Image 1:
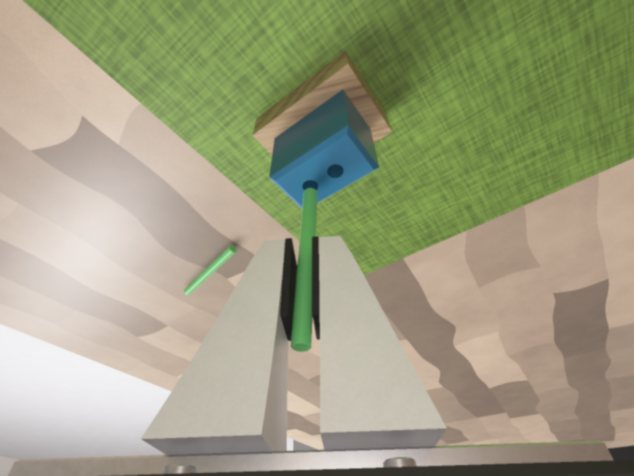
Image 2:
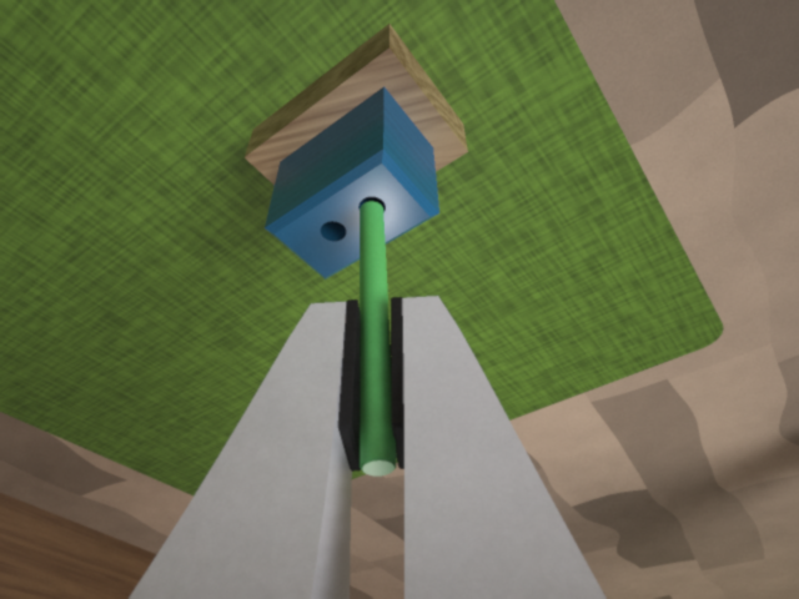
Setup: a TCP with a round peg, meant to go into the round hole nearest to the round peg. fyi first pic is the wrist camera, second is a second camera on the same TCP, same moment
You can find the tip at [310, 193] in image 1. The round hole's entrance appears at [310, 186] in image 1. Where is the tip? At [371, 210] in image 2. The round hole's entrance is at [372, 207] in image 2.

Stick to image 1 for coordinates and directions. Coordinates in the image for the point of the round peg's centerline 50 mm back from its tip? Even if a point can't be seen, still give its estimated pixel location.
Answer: [303, 311]
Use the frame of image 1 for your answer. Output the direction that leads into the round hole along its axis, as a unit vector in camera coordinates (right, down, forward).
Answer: [-0.01, -0.72, 0.69]
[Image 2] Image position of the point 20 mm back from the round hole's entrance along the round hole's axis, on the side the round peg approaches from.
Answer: [370, 270]
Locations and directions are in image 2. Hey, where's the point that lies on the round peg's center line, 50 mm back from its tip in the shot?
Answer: [376, 407]
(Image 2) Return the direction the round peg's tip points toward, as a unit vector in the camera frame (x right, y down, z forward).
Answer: [-0.05, -0.72, 0.69]
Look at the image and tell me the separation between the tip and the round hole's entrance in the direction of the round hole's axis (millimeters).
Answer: 3 mm
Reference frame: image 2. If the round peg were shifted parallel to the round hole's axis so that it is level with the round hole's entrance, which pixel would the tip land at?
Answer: [371, 203]
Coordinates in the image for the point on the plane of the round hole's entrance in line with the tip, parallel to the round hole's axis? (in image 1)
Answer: [310, 188]
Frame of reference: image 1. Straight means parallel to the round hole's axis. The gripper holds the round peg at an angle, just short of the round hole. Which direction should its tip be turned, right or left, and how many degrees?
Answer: Left, 2 degrees
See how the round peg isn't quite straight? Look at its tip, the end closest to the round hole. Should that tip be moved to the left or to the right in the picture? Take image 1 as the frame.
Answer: Left
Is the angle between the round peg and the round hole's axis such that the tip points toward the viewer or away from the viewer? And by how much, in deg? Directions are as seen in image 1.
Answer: 0°
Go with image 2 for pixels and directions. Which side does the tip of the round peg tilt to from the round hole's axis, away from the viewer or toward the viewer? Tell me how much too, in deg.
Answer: 0°
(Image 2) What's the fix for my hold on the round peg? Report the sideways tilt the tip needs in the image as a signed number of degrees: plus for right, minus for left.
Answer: 2°
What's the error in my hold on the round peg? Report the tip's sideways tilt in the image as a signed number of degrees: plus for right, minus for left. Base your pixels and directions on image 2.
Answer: -2°
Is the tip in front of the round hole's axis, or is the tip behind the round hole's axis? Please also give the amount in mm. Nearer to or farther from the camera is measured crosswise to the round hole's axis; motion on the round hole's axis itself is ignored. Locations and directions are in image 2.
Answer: in front, 1 mm
